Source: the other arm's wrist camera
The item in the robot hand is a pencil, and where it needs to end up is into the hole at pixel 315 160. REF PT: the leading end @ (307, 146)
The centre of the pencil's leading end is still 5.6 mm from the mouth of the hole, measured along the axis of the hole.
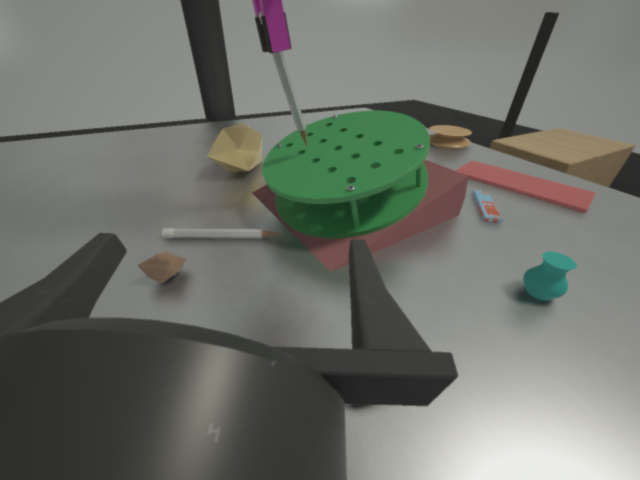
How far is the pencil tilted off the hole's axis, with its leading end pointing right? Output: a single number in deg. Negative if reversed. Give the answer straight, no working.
2

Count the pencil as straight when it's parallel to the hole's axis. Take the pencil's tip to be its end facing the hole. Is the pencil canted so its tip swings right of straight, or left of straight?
Right

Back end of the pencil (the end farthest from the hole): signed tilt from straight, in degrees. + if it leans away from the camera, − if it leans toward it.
-2°

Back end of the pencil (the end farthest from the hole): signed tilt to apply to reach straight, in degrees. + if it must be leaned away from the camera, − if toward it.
2°

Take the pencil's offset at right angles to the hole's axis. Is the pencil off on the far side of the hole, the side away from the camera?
Yes

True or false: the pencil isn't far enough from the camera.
False
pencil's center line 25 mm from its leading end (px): (299, 123)
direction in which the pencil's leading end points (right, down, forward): [0.25, 0.66, 0.71]
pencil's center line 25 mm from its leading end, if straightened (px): (300, 122)
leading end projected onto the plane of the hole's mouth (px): (308, 151)
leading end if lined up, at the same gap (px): (314, 155)
